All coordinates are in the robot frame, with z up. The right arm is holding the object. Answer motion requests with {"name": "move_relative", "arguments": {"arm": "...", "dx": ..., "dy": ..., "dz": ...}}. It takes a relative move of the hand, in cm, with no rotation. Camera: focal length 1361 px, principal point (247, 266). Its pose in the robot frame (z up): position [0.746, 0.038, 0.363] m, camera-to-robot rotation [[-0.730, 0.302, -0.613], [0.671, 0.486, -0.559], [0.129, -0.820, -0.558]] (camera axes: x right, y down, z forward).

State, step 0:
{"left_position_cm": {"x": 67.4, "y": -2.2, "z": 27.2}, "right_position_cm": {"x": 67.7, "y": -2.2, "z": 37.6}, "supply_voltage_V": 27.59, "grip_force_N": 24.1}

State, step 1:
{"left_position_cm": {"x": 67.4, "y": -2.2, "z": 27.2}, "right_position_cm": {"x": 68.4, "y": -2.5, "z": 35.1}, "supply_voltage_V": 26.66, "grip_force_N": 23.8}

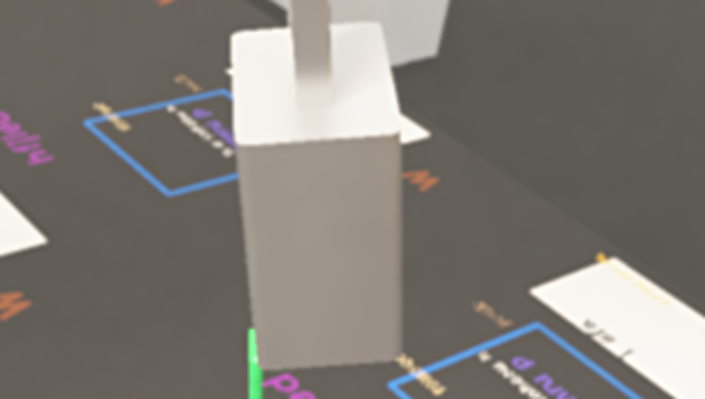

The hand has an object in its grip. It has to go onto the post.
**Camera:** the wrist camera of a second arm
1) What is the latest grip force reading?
23.8 N
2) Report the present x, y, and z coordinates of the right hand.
{"x": 68.4, "y": -2.5, "z": 35.1}
